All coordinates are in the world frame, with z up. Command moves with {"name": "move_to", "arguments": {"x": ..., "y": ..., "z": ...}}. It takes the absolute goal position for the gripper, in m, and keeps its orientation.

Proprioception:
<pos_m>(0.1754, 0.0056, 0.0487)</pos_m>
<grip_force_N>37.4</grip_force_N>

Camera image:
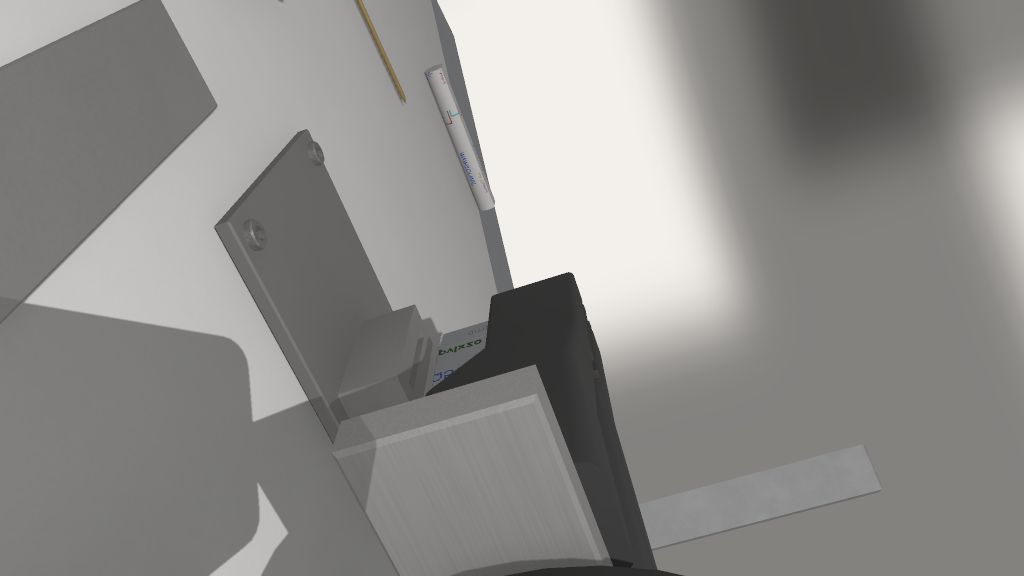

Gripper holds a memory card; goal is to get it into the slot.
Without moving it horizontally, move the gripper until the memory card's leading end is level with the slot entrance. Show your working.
Now at (0.1754, 0.0056, 0.0487)
Move by (0.0000, 0.0000, -0.0055)
x: 0.1754 + 0.0000 = 0.1754
y: 0.0056 + 0.0000 = 0.0056
z: 0.0487 - 0.0055 = 0.0432
So: {"name": "move_to", "arguments": {"x": 0.1754, "y": 0.0056, "z": 0.0432}}

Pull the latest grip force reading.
37.4 N
